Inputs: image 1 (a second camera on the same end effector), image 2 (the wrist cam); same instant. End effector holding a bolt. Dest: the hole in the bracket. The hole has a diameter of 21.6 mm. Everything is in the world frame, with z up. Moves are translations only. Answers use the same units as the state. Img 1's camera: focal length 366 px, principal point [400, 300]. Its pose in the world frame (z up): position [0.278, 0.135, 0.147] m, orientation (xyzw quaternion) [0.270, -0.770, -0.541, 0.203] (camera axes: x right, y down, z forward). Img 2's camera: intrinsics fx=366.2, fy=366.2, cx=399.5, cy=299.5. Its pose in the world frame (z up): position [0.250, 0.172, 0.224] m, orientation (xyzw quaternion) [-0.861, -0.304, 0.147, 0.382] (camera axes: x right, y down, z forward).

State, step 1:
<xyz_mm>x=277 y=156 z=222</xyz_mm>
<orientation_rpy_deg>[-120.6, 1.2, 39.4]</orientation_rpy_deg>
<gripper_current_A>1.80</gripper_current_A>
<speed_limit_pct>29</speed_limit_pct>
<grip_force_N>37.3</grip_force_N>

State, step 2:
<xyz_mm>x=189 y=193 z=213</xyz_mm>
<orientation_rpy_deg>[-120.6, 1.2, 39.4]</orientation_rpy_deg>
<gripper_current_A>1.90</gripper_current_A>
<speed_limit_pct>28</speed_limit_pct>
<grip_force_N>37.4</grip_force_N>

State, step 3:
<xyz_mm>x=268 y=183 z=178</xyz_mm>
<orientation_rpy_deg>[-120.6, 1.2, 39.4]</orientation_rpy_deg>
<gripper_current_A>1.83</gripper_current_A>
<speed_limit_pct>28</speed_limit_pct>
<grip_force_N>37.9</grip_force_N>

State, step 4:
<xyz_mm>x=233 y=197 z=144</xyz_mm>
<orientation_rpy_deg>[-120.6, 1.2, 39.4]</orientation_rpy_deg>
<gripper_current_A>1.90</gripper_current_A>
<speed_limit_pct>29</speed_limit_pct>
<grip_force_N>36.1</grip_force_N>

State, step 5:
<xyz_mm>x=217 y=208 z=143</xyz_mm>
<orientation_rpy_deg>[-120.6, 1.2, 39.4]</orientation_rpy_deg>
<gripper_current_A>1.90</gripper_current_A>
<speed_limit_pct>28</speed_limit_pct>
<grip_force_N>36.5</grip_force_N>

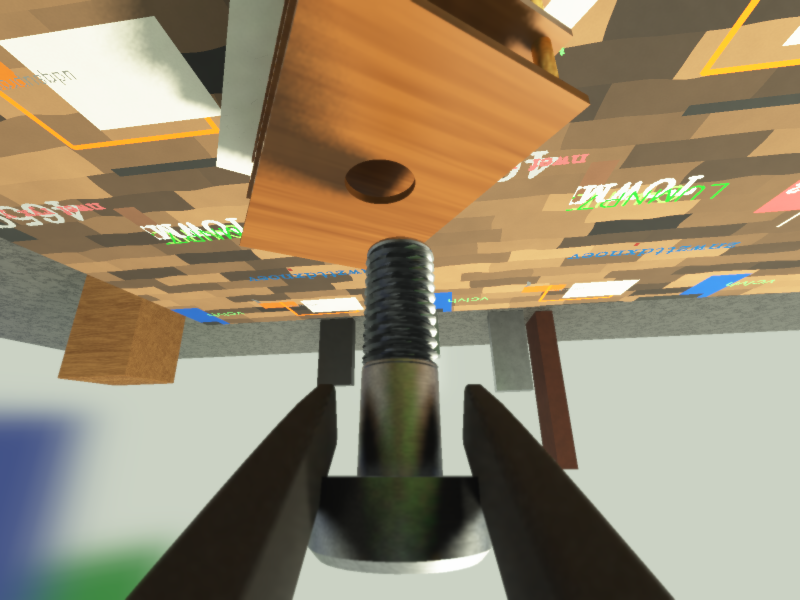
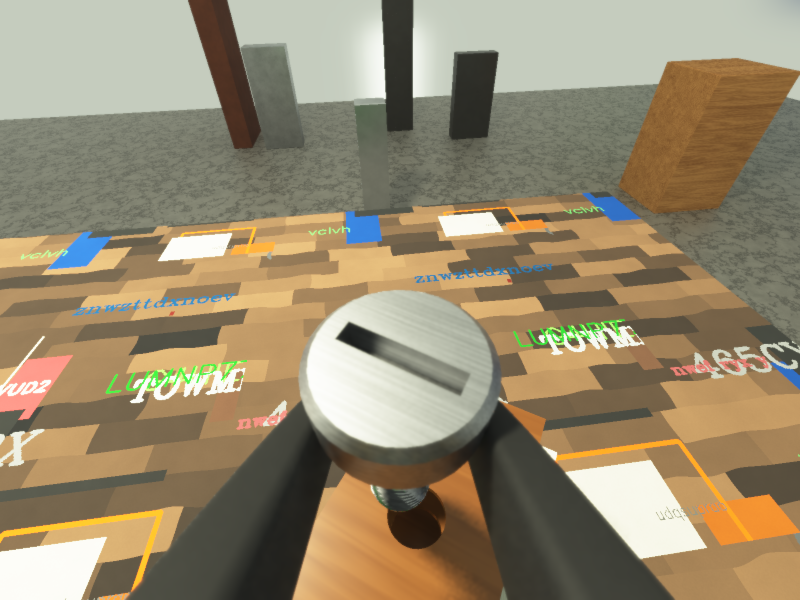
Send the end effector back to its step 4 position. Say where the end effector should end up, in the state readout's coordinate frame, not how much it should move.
x=233 y=197 z=144
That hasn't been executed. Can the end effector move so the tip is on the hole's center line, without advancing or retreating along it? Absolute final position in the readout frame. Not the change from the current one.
x=223 y=209 z=143
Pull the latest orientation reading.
[-120.6, 1.2, 39.4]
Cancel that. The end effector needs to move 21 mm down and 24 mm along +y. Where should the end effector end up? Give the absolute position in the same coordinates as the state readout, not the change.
x=217 y=232 z=122
